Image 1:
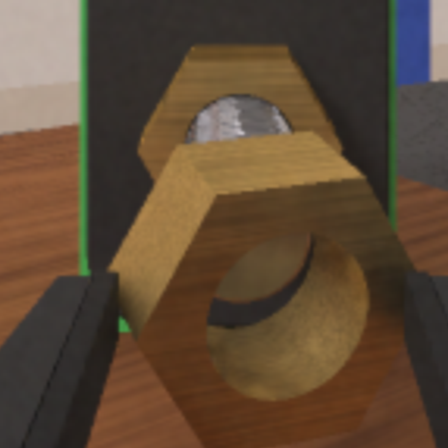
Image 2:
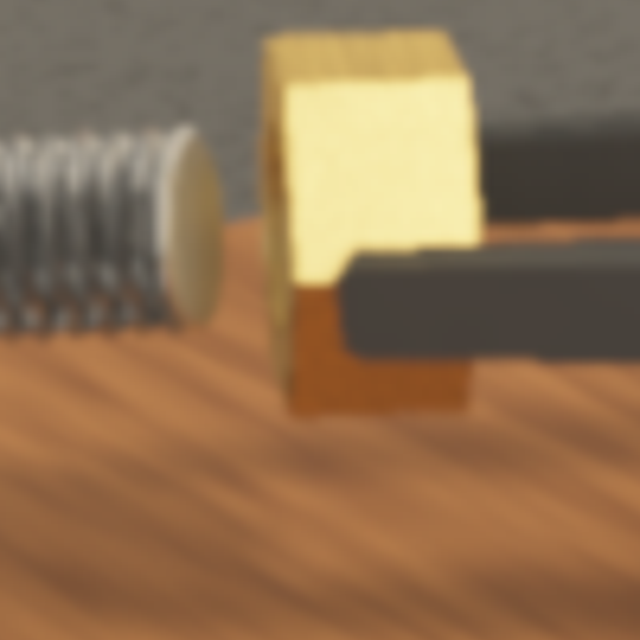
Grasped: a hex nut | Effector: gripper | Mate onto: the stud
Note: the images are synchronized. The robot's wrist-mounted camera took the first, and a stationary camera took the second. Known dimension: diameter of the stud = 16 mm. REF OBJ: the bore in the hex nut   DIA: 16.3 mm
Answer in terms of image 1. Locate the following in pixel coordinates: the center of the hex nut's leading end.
[242, 254]

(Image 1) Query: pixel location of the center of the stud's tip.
[242, 234]

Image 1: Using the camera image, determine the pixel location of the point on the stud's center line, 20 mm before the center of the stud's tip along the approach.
[243, 307]

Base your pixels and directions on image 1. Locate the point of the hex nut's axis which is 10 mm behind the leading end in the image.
[275, 298]

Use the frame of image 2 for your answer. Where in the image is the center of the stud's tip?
[199, 230]

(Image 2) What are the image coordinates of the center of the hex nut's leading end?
[275, 226]

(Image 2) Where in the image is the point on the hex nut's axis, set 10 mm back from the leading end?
[408, 221]

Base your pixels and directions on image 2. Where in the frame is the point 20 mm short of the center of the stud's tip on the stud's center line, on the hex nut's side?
[458, 217]

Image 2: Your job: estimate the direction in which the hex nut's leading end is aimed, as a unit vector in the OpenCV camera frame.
[-0.98, 0.04, -0.20]

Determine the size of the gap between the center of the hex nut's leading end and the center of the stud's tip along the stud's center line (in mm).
6 mm

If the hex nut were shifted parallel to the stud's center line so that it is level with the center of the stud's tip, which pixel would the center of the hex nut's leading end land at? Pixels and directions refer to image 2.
[199, 230]

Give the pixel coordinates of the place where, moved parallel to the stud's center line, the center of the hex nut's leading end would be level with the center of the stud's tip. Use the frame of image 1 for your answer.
[242, 235]

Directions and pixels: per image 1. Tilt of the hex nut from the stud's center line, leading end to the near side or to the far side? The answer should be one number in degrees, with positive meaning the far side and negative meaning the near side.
-7

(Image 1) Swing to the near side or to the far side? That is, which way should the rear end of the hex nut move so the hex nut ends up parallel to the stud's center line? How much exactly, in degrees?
near side, 7°

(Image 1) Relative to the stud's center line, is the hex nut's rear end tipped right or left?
right

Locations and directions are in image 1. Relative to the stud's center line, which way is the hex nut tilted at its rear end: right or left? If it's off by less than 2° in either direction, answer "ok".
right
